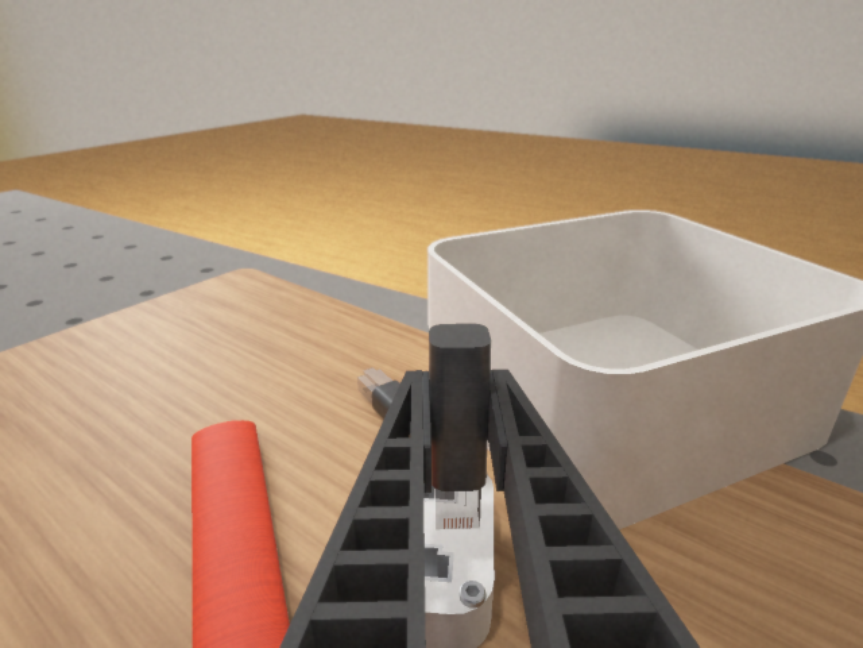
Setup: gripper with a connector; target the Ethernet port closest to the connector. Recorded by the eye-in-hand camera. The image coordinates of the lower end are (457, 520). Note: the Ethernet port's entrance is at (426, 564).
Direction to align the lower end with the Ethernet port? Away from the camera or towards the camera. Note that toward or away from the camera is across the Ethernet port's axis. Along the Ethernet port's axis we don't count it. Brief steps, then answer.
Lower end at (457, 520), Ethernet port at (426, 564)
Gap along the axis ≈ 12.3 mm
Pushed straight in, it lands at (456, 552)
Its miss has a component of 12.6 px away from the camera
Scale that way ≈ 3.06 px/mm
Offset = 12.6 / 3.06 = 4.1 mm
Final answer: Towards
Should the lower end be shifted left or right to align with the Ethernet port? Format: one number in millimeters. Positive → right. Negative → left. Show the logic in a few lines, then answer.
Lower end at (457, 520), Ethernet port at (426, 564)
Gap along the axis ≈ 12.3 mm
Pushed straight in, it lands at (456, 552)
Its miss has a component of 30.2 px right
Scale that way ≈ 3.65 px/mm
Offset = 30.2 / 3.65 = 8.3 mm
Final answer: -8.3
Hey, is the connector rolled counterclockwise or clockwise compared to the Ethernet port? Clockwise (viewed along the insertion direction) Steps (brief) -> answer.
Across its lower end, its midline runs from (435, 521) to (478, 520)
Matched to the Ethernet port, that would run from (435, 519) to (478, 522)
So it's rolled about 7° counterclockwise
Final answer: Counterclockwise
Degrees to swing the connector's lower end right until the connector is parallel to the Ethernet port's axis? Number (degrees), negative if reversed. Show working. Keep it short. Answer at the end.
Lower end at (457, 520)
50 mm back along its center line: (459, 353)
If it were straight, that would be at (460, 359)
The difference has a component of 1.0 px left
At about 4.4 px/mm, that's 1.0 / 4.4 = 0.2 mm
Its top leans asin(0.2 / 50) = 0° that way
Final answer: 0
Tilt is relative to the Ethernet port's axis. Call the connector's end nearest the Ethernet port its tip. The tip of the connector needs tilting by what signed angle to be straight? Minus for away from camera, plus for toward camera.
-3°
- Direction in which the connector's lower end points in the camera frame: [0.01, 0.91, 0.41]
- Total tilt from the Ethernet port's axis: 3 degrees
